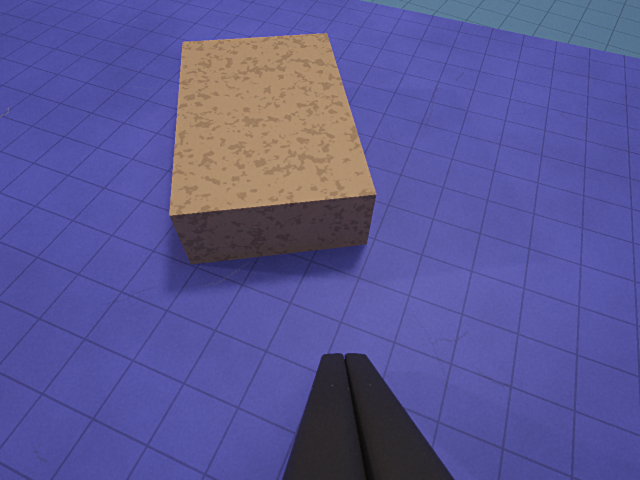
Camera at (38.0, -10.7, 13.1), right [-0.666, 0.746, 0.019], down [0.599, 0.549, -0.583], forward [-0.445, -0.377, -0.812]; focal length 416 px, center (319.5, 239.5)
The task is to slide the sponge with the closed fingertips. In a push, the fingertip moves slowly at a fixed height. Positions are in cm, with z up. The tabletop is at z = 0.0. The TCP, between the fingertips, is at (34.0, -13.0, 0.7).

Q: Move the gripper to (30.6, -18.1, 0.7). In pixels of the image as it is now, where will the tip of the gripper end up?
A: (298, 207)

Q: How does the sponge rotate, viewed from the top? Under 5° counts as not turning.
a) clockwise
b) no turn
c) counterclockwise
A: b

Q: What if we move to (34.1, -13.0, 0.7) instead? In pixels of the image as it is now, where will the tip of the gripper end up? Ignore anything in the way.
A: (342, 359)

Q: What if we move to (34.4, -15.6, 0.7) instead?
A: (275, 313)
